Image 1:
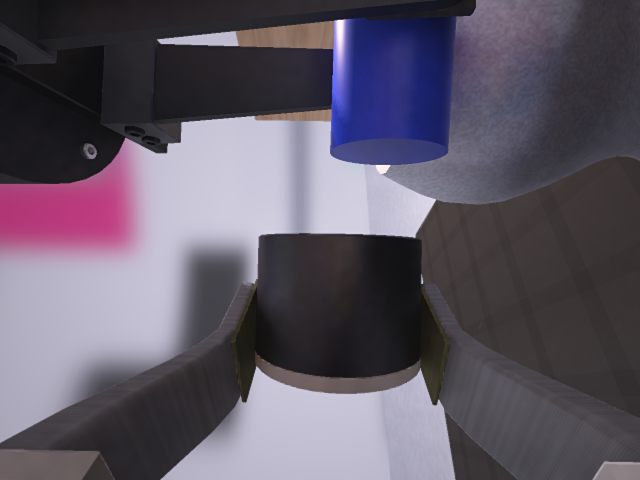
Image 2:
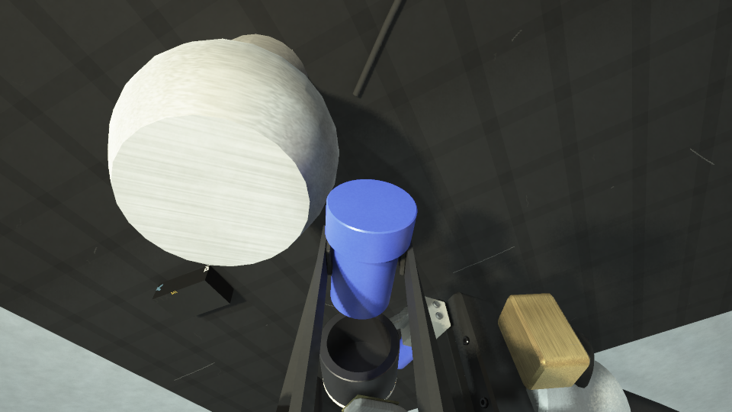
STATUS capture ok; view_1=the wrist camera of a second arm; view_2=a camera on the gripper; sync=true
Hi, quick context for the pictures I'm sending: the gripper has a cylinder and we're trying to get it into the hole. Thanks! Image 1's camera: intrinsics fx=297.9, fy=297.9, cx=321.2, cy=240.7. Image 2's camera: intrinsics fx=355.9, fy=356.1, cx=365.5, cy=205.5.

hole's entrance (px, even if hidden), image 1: (339, 238)
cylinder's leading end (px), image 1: (386, 154)
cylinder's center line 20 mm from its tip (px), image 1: (390, 69)
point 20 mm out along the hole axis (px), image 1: (340, 158)
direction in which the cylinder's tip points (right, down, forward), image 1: [-0.03, 1.00, 0.07]
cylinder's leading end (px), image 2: (360, 294)
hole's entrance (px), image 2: (359, 341)
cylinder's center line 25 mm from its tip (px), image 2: (365, 255)
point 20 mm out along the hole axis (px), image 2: (358, 315)
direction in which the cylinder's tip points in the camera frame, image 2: [-0.10, 0.81, 0.59]
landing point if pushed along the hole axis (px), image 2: (360, 320)
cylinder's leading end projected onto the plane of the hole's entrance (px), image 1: (385, 238)
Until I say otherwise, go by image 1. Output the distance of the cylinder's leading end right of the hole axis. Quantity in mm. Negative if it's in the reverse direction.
11
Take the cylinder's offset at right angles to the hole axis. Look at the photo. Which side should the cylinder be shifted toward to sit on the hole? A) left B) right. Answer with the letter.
A
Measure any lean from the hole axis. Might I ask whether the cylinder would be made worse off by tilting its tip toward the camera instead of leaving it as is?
No
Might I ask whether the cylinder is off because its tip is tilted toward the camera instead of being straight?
No
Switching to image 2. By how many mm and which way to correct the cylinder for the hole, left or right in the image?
1 mm left
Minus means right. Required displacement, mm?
1 mm
